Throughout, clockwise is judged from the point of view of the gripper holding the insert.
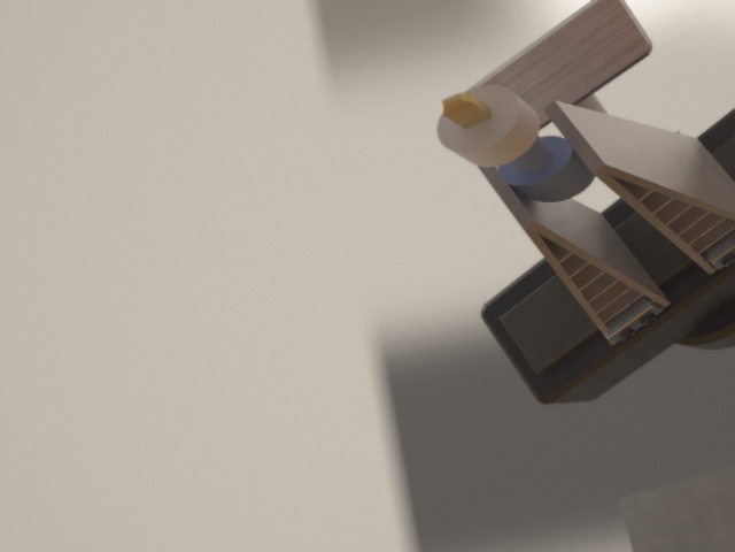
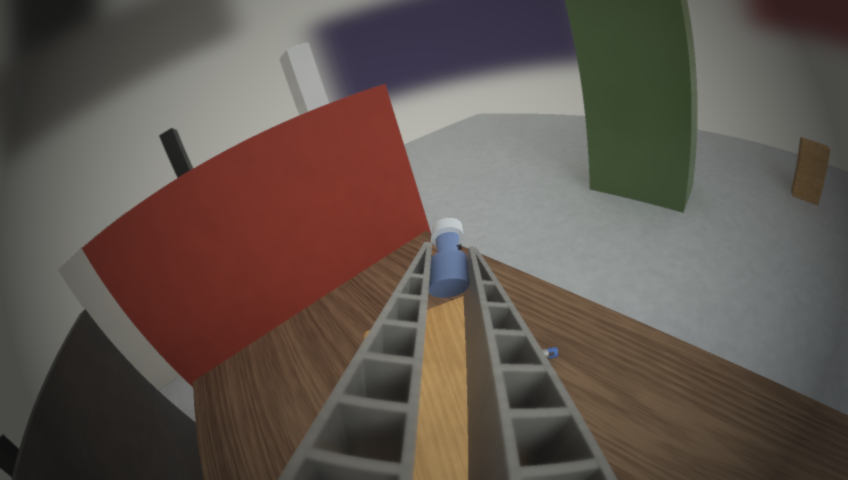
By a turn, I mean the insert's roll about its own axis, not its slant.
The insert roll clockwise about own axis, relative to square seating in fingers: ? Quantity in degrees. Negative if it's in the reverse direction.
-20
